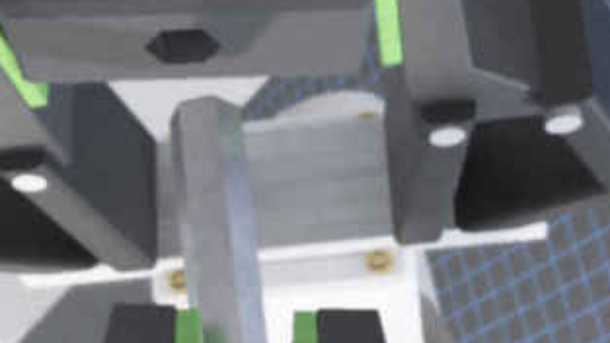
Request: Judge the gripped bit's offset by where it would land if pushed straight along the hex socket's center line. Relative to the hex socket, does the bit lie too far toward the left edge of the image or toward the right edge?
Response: It lies too far toward the right edge.

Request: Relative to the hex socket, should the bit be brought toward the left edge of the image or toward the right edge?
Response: It should be brought toward the left edge.

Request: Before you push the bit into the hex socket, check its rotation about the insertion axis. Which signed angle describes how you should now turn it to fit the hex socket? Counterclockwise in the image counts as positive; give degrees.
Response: -13°

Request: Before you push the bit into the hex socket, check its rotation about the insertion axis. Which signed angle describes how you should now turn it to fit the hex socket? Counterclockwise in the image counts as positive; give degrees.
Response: -13°

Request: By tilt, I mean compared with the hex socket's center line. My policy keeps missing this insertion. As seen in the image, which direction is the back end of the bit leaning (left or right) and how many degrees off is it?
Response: Right, 4 degrees

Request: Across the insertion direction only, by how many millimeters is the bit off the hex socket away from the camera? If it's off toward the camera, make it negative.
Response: +3.1 mm

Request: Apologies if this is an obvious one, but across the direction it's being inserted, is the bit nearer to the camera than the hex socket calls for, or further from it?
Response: further

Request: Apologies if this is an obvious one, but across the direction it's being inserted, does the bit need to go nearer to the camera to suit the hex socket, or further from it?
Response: nearer
